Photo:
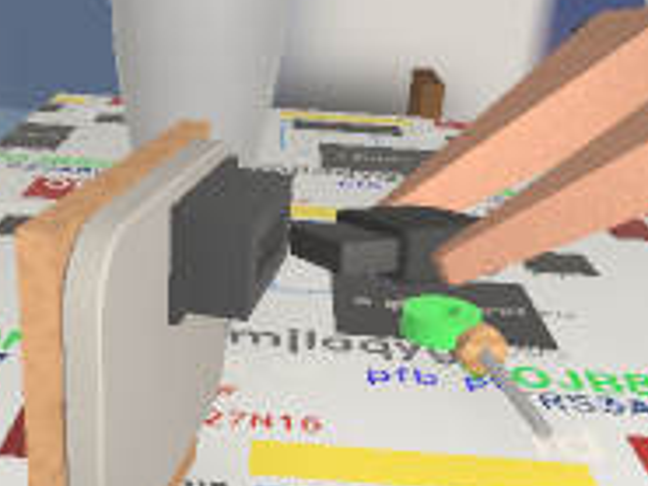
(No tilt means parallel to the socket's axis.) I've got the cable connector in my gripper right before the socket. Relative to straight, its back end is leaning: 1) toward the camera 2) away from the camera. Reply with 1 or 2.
2
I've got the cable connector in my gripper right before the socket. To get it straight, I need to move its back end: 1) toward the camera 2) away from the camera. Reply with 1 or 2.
1
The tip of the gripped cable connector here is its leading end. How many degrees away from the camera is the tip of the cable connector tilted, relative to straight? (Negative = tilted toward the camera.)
-32°
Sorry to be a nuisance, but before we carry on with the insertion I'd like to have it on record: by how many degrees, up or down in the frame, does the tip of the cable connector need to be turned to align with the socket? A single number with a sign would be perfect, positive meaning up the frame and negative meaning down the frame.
+11°
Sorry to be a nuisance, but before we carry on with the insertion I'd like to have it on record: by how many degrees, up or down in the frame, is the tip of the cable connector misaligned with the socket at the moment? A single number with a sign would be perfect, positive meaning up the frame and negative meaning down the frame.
-11°
